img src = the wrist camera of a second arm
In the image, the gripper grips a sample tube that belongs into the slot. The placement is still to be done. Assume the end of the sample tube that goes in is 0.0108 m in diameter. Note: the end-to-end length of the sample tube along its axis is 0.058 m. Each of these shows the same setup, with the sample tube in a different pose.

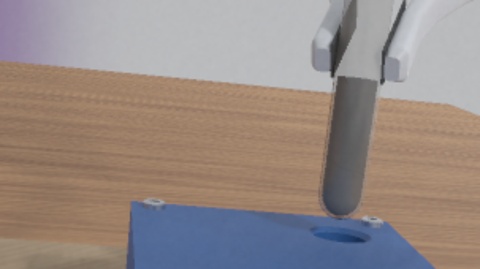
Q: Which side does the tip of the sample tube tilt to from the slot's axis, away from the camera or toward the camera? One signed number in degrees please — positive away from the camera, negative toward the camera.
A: 0

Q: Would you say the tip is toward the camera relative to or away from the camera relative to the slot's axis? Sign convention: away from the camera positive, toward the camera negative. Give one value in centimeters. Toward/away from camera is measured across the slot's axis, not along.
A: -0.40
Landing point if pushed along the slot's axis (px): (335, 237)
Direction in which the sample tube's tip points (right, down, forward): [-0.11, 0.94, 0.31]

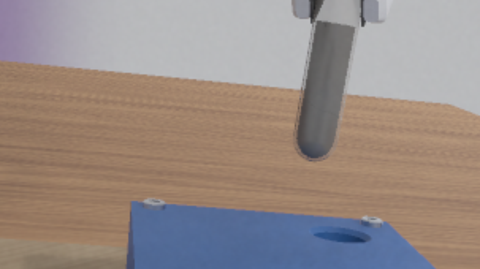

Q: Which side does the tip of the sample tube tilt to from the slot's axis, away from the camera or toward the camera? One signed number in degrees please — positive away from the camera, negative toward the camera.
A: -4

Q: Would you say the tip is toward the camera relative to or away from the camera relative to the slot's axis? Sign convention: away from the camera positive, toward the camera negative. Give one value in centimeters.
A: 0.56
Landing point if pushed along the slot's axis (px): (303, 224)
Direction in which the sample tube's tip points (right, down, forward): [-0.16, 0.95, 0.26]

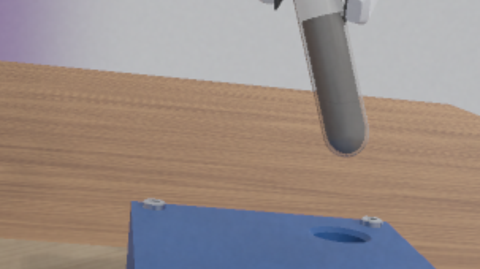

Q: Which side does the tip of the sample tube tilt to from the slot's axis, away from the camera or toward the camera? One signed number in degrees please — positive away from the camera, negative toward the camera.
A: -4

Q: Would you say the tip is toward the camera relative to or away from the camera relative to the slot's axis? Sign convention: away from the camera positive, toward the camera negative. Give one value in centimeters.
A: -0.03
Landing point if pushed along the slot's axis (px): (339, 234)
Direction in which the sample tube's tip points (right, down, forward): [0.23, 0.95, 0.20]

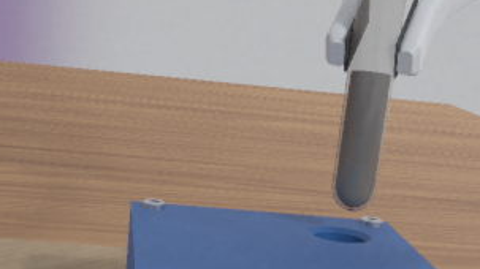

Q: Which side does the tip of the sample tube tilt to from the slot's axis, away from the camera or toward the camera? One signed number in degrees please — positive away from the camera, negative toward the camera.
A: 0

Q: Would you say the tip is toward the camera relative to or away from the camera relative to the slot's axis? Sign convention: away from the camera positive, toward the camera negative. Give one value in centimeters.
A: 0.11
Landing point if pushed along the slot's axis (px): (347, 234)
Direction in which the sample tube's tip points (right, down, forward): [-0.11, 0.94, 0.31]

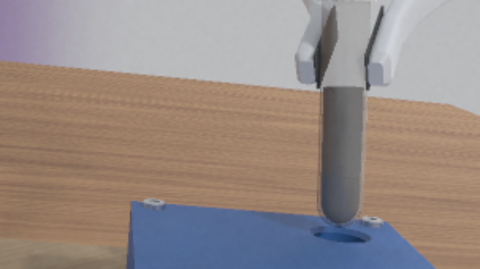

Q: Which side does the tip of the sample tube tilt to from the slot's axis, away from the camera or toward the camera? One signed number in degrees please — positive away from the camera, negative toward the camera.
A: -1

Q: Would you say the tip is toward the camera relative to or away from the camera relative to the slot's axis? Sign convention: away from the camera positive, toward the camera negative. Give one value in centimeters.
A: -0.25
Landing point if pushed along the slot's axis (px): (337, 236)
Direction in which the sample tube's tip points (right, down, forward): [-0.01, 0.96, 0.28]

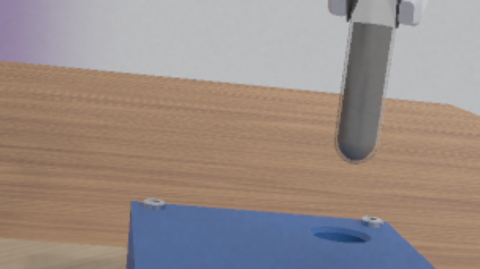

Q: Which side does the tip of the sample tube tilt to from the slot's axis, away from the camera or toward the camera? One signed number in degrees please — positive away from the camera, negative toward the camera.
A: -5

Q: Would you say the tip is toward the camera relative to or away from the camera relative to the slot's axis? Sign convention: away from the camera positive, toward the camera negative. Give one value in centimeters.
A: 0.49
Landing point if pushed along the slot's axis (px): (343, 230)
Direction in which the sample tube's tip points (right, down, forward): [-0.12, 0.97, 0.23]

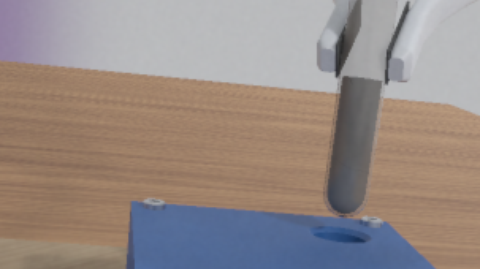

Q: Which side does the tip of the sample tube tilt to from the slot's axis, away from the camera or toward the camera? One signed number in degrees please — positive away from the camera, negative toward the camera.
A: 0

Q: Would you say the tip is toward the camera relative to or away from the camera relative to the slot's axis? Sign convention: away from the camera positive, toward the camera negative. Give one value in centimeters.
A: 0.00
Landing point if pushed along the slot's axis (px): (340, 234)
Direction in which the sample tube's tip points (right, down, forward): [-0.11, 0.94, 0.31]

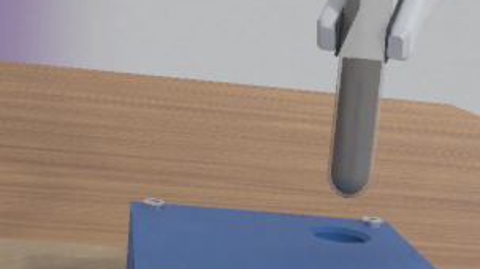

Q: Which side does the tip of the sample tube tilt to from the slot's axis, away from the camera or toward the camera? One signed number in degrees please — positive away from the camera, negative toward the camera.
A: -5

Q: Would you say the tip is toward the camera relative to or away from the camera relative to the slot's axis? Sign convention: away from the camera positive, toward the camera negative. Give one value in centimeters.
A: 0.20
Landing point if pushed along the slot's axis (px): (342, 232)
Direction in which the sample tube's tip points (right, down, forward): [-0.09, 0.97, 0.23]
